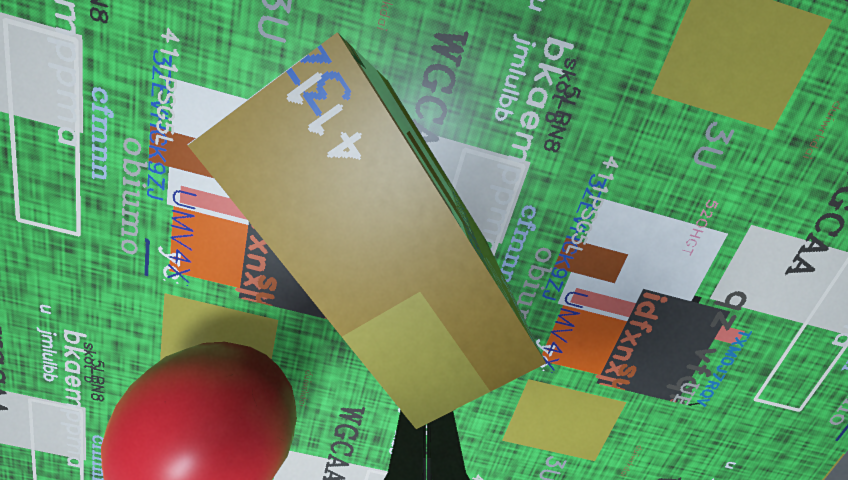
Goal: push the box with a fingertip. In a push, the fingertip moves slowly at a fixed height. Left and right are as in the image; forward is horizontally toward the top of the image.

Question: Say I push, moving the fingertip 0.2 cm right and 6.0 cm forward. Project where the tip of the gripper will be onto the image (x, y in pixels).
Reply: [436, 248]

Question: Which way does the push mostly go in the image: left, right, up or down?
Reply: up

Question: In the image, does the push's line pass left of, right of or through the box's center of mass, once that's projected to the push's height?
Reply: Right of it

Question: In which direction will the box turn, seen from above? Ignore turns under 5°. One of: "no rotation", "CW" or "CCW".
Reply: CCW
